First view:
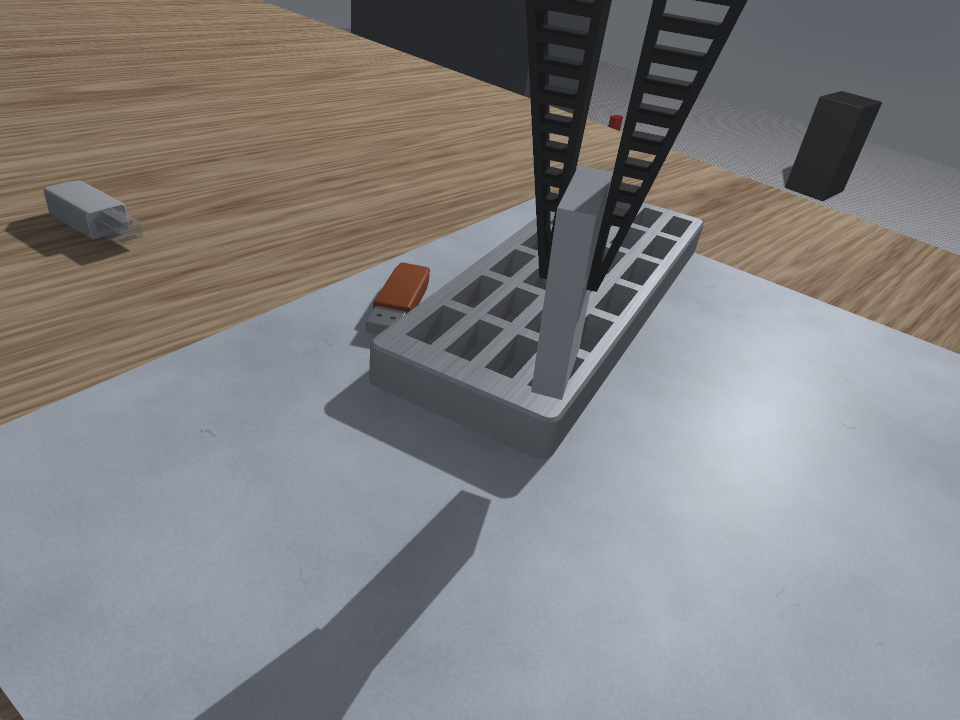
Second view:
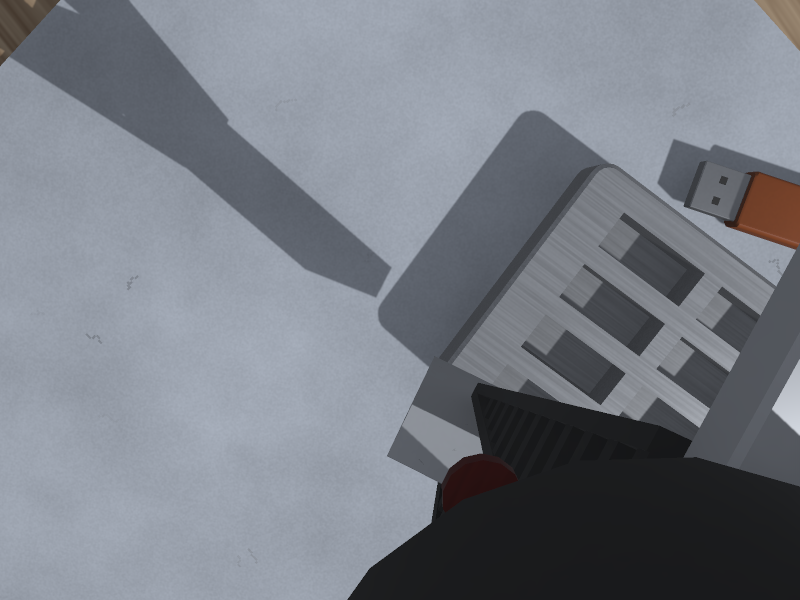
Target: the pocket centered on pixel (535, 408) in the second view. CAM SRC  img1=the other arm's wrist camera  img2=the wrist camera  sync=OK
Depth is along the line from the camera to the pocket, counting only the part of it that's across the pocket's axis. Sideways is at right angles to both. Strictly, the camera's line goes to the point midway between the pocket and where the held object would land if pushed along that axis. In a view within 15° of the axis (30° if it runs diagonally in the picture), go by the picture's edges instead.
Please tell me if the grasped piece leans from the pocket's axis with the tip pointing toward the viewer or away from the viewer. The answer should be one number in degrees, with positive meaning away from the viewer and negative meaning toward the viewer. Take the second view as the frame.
+6
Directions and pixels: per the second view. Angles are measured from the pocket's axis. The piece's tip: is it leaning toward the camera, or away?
away
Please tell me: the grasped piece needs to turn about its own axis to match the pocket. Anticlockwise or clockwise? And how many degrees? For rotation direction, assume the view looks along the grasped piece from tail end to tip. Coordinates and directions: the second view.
11 deg clockwise
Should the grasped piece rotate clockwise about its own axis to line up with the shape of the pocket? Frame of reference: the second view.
yes
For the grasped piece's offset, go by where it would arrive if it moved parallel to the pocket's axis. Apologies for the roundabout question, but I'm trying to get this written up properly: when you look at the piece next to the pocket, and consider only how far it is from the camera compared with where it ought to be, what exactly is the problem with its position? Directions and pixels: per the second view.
It's too close to the camera
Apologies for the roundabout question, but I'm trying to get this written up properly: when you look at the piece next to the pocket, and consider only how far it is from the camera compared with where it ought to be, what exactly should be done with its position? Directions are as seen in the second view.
Move it farther from the camera
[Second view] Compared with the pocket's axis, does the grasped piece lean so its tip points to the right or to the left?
right
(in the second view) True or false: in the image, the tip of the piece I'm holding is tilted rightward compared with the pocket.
True
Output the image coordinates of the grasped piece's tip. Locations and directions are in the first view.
(556, 369)
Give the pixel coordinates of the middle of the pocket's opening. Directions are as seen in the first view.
(556, 371)
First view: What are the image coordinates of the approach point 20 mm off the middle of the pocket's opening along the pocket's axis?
(568, 319)
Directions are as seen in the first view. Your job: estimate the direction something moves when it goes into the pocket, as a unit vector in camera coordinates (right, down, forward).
[-0.11, 0.81, 0.57]
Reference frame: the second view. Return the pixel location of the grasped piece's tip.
(472, 396)
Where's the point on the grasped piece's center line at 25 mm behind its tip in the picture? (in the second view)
(471, 419)
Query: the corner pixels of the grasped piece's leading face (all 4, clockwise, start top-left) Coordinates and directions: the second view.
(434, 356), (528, 402), (511, 436), (417, 390)
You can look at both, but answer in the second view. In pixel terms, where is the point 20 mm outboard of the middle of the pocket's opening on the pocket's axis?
(551, 433)
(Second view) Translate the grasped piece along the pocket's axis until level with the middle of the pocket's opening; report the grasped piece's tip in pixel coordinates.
(468, 382)
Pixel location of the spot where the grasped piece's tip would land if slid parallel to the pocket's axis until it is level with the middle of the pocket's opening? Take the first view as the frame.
(548, 404)
